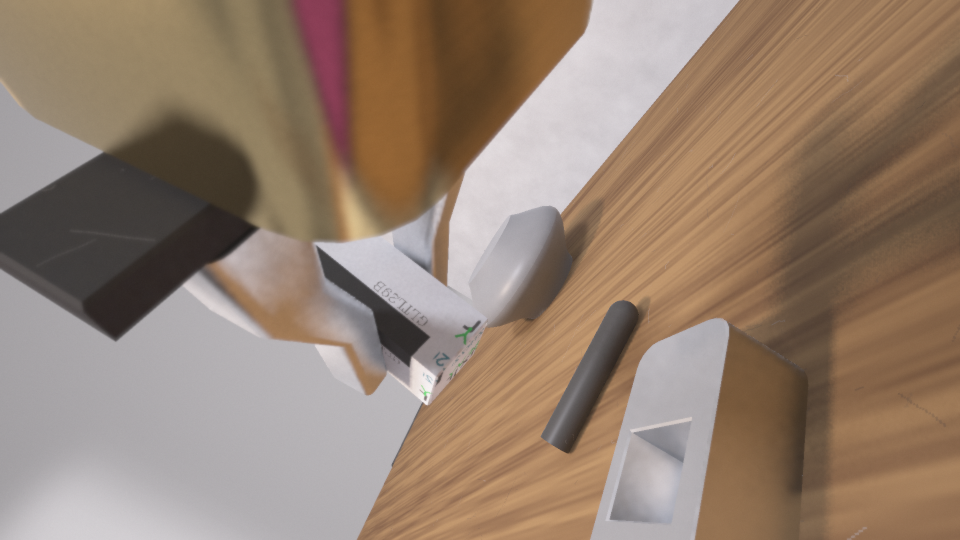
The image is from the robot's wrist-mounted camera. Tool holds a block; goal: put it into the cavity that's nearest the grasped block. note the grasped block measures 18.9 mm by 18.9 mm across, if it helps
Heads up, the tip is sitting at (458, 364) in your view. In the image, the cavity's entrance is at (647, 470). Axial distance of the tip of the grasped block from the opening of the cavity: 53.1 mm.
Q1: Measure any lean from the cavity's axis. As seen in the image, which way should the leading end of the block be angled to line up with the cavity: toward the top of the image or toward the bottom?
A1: top
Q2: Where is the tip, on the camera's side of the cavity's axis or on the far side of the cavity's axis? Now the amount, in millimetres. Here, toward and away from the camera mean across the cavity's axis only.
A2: Far side, 2.2 mm
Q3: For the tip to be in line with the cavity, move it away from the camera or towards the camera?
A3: Towards
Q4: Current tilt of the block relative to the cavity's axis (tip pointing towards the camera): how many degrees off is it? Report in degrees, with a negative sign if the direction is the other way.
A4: 16.2
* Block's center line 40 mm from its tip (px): (337, 266)
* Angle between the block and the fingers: 81.0°
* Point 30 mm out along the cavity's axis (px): (543, 410)
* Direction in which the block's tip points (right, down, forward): [0.78, 0.58, -0.22]
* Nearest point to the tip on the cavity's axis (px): (460, 361)
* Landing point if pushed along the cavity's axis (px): (641, 471)
